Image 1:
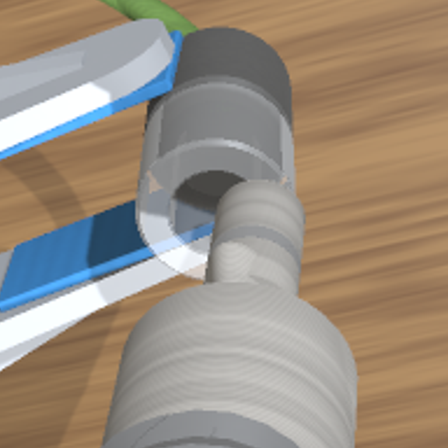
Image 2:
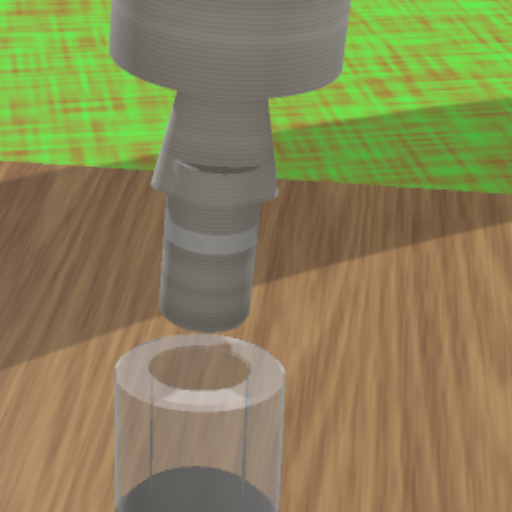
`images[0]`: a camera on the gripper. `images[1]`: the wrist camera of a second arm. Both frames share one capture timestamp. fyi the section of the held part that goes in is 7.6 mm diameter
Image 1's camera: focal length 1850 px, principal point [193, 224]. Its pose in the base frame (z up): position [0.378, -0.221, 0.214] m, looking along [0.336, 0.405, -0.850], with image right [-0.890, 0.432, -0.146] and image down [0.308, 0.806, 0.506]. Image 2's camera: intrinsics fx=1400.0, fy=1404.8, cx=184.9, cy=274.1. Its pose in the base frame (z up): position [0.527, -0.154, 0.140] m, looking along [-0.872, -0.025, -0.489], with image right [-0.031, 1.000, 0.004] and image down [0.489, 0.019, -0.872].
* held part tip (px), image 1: [260, 215]
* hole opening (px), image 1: [215, 213]
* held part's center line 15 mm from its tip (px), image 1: [246, 320]
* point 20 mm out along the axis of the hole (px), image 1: [210, 334]
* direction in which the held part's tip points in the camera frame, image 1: [0.11, -0.55, 0.83]
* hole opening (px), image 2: [200, 367]
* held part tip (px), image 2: [204, 310]
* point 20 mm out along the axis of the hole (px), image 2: [205, 130]
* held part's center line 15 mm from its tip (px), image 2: [218, 145]
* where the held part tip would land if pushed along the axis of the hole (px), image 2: [203, 345]
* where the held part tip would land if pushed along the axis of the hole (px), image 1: [260, 197]

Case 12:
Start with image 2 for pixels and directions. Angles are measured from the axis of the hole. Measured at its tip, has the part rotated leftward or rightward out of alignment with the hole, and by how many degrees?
Leftward, 3.0°

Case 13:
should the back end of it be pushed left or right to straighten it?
left

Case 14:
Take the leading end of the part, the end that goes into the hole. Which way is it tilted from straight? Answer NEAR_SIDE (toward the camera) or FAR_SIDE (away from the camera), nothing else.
FAR_SIDE

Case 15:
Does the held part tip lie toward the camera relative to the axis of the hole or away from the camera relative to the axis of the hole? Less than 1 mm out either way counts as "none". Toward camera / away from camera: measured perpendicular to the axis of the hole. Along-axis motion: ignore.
away

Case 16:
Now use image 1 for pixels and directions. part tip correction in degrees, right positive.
-4.3

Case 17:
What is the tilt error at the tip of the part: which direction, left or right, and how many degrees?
Right, 4.3°
